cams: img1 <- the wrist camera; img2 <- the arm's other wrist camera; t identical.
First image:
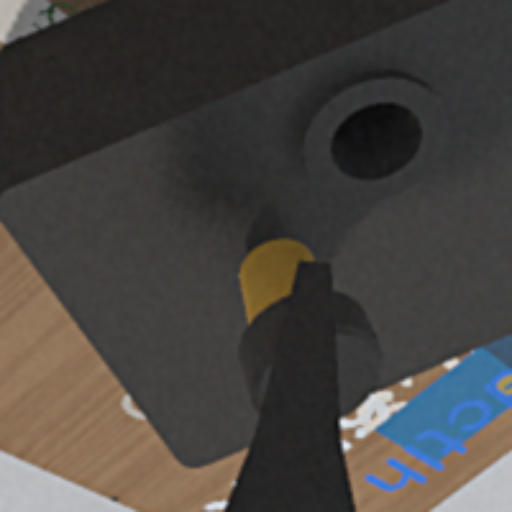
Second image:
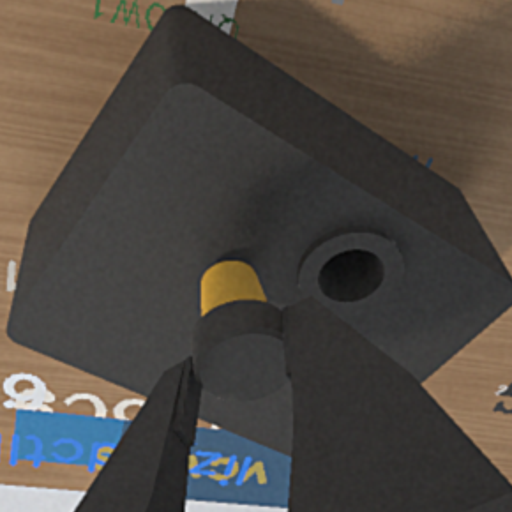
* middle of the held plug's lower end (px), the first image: (276, 269)
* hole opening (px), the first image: (376, 142)
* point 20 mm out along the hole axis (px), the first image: (412, 218)
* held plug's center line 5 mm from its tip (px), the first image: (284, 288)
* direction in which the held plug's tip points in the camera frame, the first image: [-0.30, -0.52, 0.80]
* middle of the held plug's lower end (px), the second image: (229, 283)
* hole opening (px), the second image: (351, 276)
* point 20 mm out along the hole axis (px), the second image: (370, 334)
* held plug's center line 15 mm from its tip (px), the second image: (238, 327)
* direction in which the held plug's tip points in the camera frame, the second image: [-0.12, -0.64, 0.76]
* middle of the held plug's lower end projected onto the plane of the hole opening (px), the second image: (228, 278)
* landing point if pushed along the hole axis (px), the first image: (274, 262)
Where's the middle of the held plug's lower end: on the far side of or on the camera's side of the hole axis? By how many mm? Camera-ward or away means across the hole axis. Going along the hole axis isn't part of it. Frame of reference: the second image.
7.7 mm to the camera's side
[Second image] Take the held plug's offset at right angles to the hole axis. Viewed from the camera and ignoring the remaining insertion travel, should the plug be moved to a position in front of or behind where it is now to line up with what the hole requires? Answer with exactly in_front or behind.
behind
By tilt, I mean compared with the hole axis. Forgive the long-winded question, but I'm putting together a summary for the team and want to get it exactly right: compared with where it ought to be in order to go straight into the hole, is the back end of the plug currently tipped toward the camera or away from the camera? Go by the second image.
Away
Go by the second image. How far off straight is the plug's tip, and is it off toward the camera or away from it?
2°, toward the camera
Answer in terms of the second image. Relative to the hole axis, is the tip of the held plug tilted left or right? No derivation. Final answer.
left
